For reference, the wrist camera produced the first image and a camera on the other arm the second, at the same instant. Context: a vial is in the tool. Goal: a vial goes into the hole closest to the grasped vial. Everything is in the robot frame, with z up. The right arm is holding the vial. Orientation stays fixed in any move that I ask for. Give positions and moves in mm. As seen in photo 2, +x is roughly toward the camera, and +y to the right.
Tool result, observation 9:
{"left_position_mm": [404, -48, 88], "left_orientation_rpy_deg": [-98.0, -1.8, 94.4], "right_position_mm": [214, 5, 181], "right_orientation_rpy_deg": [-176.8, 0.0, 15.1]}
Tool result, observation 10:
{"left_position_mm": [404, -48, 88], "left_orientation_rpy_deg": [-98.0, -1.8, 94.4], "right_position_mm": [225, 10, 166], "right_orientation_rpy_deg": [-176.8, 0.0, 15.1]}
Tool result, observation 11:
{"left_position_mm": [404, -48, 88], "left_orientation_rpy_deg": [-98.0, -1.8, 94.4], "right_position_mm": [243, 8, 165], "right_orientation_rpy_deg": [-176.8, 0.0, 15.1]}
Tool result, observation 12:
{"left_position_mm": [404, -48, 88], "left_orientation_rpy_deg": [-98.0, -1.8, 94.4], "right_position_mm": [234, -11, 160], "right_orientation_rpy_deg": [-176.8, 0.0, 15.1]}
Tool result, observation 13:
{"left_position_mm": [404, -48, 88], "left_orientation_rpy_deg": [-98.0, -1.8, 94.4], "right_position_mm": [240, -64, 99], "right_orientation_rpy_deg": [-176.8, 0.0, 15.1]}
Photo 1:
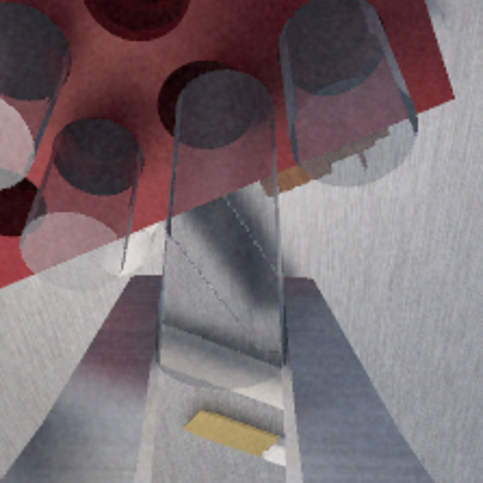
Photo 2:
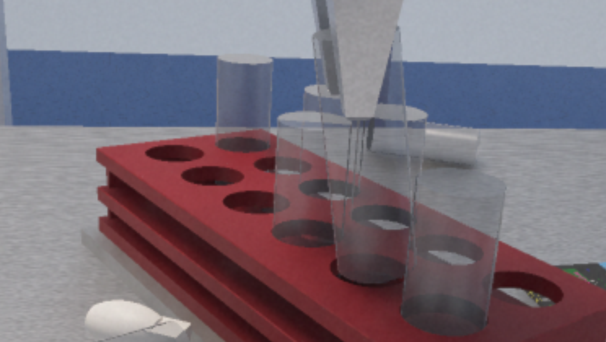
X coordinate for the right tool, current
240
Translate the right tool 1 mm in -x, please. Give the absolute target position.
[239, -64, 99]
